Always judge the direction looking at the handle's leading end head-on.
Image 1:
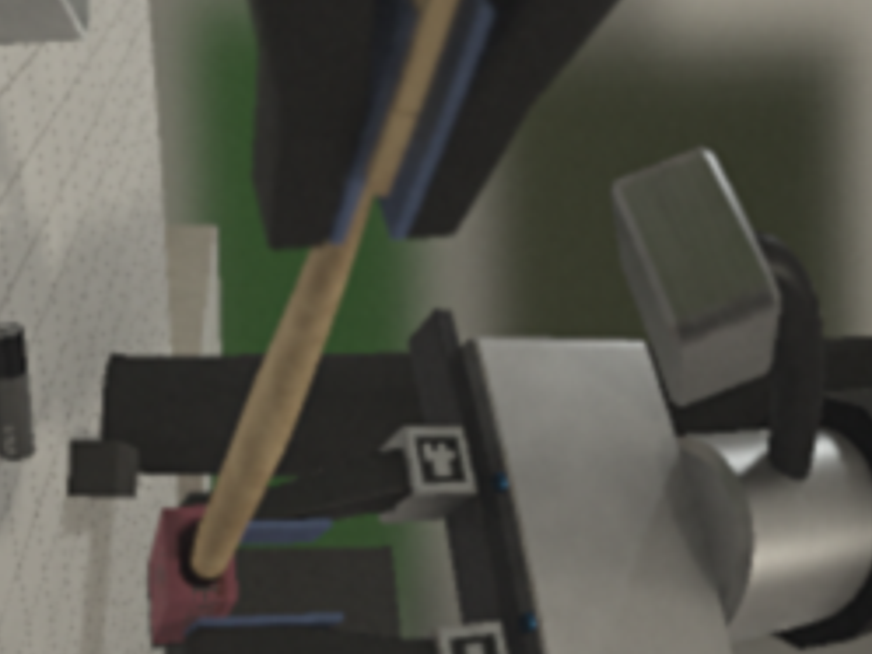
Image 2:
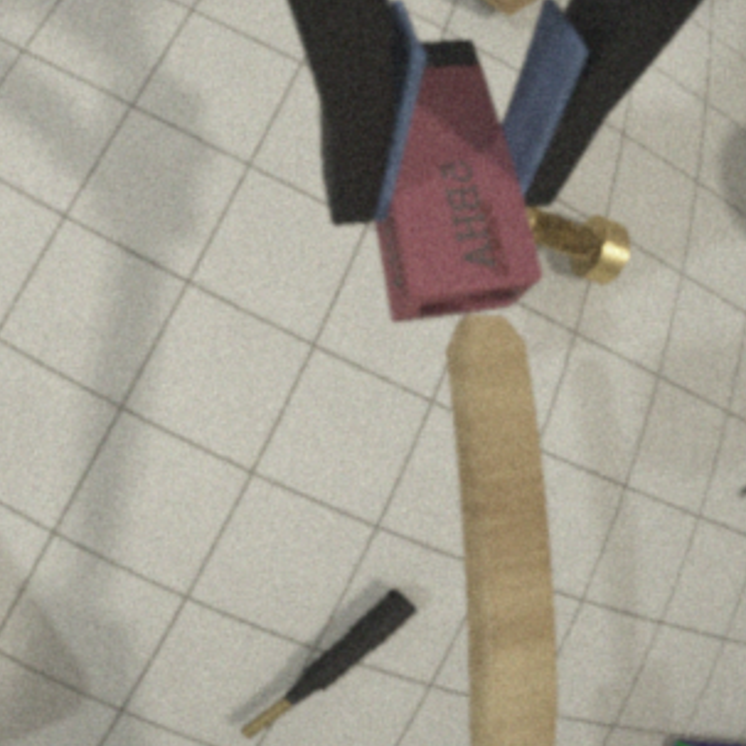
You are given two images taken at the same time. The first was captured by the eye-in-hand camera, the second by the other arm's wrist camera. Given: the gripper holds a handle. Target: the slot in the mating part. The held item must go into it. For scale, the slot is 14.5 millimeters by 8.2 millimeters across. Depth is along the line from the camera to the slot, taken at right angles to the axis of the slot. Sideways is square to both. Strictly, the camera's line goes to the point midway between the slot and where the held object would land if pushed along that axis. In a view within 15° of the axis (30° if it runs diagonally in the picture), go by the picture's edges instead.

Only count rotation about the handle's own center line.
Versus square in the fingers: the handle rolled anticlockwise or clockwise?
anticlockwise
